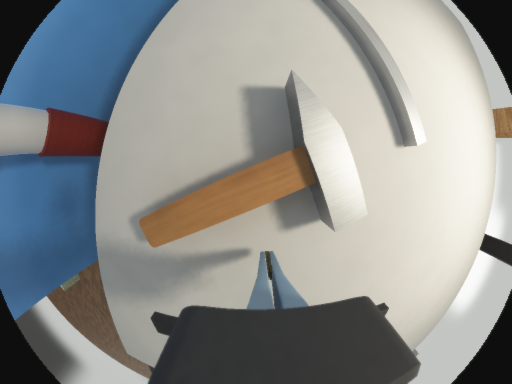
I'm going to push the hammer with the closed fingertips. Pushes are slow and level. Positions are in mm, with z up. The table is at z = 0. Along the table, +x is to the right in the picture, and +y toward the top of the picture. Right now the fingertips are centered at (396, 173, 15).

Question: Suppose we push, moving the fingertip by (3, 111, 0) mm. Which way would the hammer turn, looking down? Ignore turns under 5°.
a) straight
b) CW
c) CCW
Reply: b

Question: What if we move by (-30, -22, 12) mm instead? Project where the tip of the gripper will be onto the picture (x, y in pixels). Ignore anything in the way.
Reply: (230, 283)

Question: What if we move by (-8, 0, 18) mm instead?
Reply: (257, 265)

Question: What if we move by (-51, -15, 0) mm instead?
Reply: (208, 267)

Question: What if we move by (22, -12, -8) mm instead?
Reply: (289, 260)

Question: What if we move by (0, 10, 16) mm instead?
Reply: (268, 253)

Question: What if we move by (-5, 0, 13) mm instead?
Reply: (260, 262)
